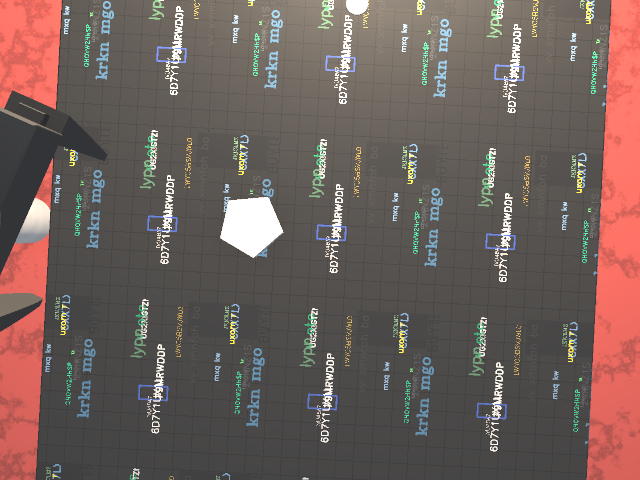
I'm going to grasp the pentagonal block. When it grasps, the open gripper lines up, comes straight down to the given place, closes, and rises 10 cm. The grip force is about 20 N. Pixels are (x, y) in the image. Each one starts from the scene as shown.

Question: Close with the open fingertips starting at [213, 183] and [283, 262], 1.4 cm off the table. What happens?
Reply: It's held firmly, and lifts cleanly.

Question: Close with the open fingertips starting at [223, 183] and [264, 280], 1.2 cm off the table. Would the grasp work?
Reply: Yes

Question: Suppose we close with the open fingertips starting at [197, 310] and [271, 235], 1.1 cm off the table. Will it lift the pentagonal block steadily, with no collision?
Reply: No

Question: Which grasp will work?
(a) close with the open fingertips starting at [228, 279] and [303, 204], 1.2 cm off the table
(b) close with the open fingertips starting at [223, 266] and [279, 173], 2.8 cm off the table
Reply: (a)

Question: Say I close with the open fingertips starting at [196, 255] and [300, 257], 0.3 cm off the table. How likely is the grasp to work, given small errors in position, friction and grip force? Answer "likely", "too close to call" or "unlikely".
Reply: unlikely

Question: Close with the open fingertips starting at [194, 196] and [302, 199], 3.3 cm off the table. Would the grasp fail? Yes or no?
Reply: Yes

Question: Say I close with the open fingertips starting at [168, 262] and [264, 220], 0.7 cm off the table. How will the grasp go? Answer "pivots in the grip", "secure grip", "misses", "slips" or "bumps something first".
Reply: bumps something first
